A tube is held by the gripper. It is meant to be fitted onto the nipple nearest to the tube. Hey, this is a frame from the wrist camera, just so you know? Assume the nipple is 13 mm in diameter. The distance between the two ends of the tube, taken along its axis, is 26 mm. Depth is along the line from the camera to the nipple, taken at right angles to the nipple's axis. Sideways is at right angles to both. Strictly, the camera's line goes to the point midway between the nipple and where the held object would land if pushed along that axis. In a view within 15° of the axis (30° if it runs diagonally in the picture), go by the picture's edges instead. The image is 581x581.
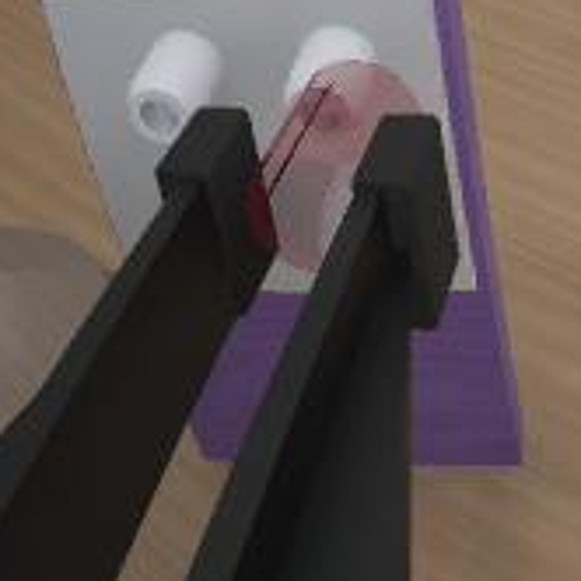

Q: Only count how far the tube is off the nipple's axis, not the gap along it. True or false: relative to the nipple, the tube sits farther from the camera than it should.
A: False
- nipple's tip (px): (319, 115)
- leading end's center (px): (362, 114)
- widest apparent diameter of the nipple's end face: 67 px
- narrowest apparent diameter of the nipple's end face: 53 px
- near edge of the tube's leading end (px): (379, 64)
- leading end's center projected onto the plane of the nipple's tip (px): (363, 110)
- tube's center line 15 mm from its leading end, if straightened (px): (344, 176)
